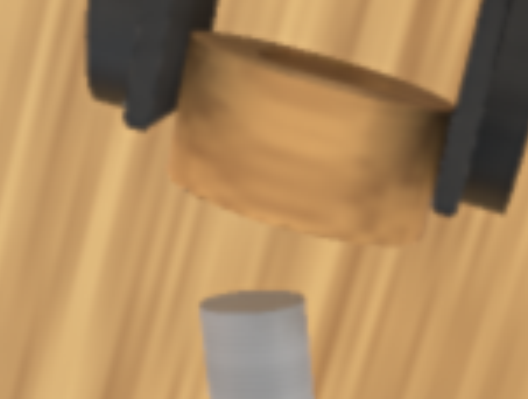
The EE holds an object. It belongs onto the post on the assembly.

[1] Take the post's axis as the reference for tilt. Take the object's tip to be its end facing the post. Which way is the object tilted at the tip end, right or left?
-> Left
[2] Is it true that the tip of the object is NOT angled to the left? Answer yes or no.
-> no
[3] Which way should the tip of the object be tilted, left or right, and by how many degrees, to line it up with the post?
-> Right, 17 degrees
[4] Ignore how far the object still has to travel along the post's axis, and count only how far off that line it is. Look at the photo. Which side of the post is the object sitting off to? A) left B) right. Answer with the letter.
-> B
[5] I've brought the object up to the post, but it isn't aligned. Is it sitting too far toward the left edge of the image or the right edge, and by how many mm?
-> The right edge, 3.9 mm
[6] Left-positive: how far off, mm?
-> -3.9 mm
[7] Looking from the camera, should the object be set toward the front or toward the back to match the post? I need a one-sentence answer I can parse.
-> It should be set toward the back.
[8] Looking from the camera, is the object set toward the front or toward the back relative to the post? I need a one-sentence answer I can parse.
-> It is set toward the front.
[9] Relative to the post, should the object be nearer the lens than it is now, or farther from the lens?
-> Farther
